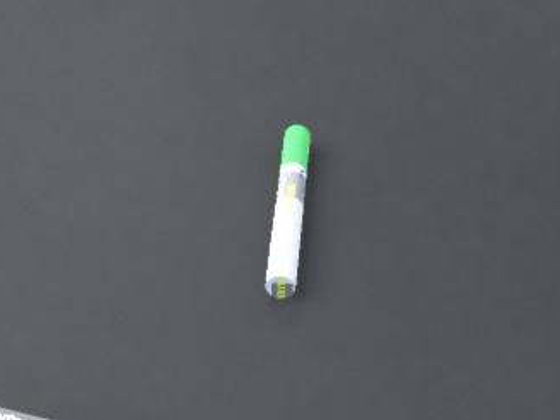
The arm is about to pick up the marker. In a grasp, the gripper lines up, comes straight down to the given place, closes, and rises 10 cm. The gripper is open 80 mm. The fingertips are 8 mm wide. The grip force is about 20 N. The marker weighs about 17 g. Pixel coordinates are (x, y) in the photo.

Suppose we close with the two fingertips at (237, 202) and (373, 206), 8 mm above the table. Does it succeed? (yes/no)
yes
